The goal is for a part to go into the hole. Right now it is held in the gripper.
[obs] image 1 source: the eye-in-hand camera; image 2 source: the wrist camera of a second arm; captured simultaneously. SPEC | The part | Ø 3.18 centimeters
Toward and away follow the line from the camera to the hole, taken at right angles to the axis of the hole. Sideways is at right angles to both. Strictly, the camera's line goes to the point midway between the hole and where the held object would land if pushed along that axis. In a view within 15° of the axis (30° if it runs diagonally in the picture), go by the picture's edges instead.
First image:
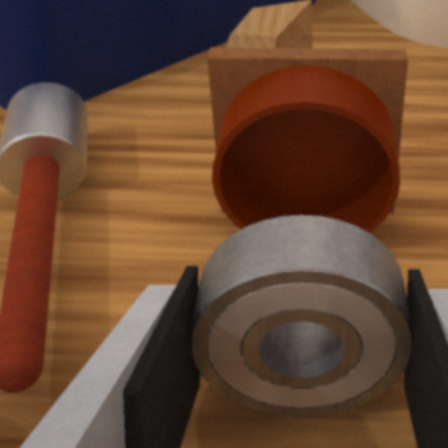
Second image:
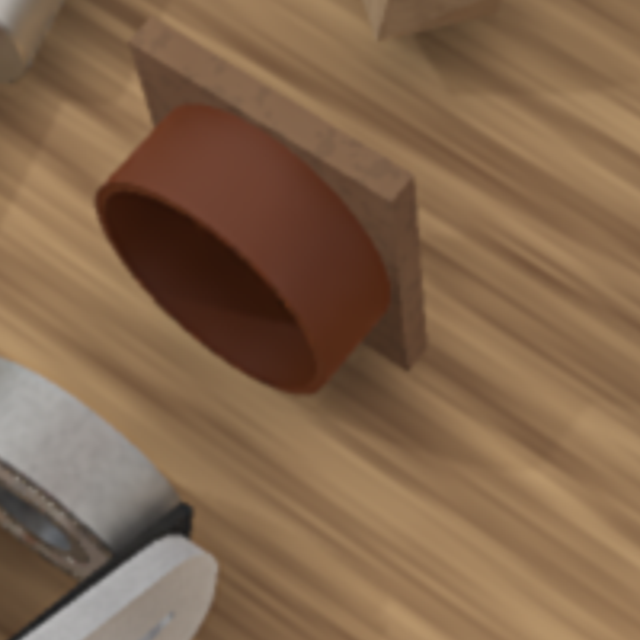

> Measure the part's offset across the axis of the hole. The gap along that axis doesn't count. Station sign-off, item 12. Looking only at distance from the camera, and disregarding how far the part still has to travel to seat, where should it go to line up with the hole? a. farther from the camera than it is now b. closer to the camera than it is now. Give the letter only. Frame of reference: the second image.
b
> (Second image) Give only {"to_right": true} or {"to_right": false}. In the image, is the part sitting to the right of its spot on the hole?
{"to_right": true}
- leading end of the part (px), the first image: (301,293)
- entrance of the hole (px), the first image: (306,182)
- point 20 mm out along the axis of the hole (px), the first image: (303,261)
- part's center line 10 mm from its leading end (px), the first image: (301,347)
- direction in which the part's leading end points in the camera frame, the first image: [-0.01, -0.52, 0.85]
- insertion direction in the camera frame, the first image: [0.02, -0.53, 0.85]
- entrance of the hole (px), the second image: (210,293)
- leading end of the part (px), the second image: (85,450)
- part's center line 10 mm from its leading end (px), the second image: (31,513)
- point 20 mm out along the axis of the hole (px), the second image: (104,414)
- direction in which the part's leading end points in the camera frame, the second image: [0.56, -0.78, 0.28]
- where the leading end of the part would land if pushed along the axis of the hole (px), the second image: (212,304)
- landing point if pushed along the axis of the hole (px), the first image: (305,193)
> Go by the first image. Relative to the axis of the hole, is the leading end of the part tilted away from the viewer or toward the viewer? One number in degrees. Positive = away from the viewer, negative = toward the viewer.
1
